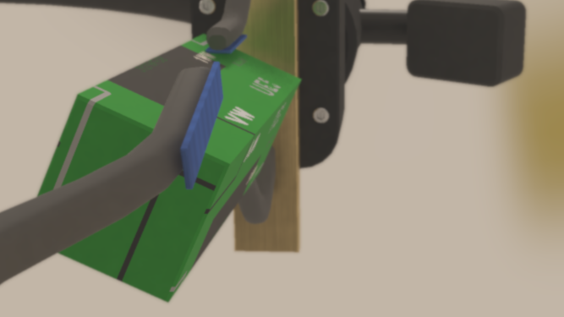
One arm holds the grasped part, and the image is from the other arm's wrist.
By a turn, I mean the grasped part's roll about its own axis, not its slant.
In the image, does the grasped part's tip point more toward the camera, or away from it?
Toward
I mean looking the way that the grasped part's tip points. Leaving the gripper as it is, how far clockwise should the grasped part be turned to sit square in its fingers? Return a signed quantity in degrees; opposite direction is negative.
24
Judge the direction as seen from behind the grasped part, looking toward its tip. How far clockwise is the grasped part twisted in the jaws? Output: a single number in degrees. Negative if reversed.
-24
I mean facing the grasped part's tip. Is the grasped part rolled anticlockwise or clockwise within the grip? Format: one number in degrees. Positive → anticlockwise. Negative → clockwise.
-24
